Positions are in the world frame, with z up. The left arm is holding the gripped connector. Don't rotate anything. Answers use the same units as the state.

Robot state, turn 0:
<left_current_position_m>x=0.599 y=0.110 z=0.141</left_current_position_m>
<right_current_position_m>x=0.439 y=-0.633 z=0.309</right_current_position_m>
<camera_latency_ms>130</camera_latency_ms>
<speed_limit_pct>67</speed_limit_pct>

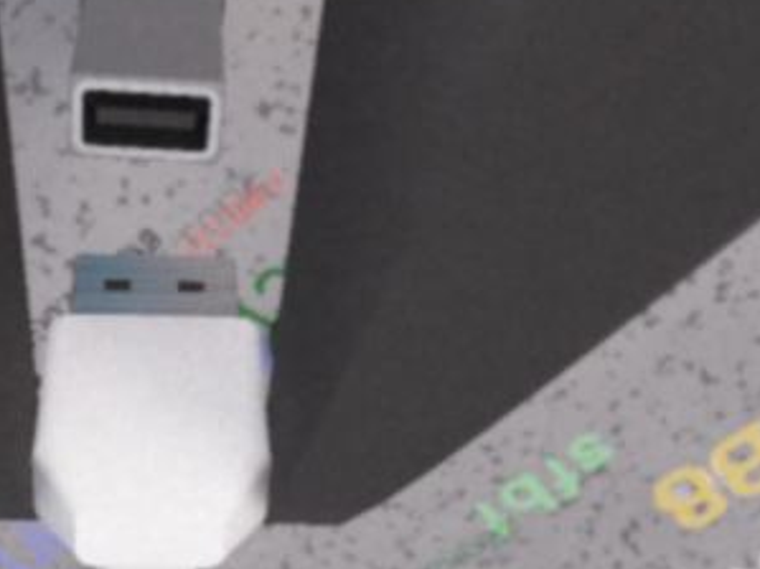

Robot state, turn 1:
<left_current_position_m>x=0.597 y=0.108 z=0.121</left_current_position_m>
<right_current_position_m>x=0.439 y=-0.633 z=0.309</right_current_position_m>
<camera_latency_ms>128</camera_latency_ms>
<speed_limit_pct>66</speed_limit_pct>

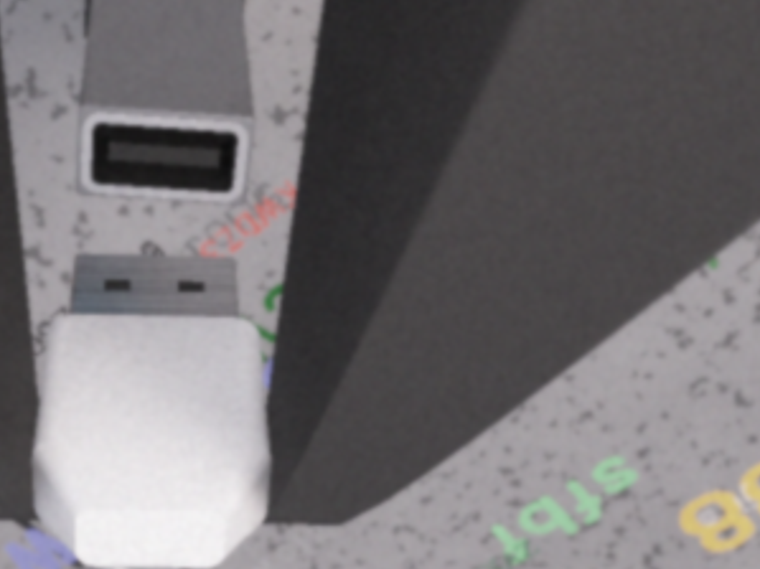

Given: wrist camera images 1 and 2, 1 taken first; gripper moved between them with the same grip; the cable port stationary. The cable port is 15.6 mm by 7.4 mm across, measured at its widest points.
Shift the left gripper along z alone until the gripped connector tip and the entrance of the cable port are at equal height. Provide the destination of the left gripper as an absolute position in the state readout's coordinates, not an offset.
x=0.597 y=0.108 z=0.096

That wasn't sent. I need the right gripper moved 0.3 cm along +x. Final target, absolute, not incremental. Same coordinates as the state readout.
x=0.442 y=-0.633 z=0.309
